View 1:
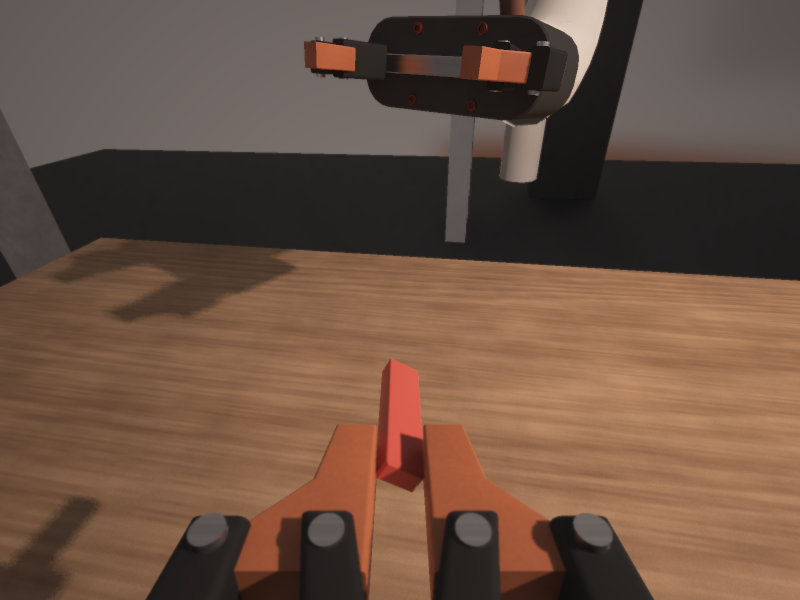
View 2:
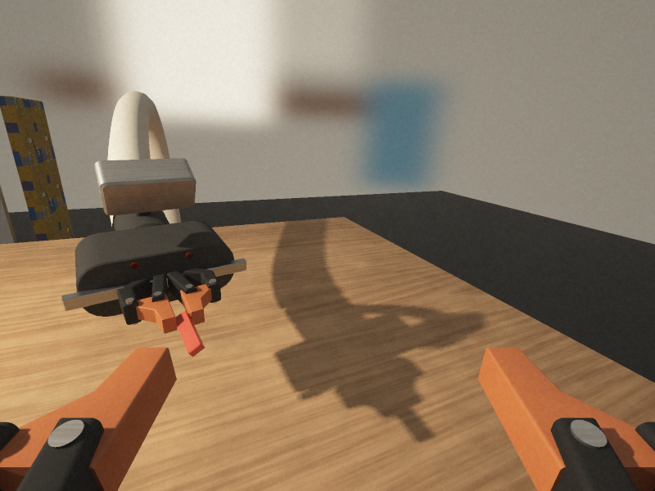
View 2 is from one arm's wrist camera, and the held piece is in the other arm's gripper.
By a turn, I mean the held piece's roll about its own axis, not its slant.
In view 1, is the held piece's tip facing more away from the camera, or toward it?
Away

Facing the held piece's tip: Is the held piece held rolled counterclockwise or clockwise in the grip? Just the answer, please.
Counterclockwise
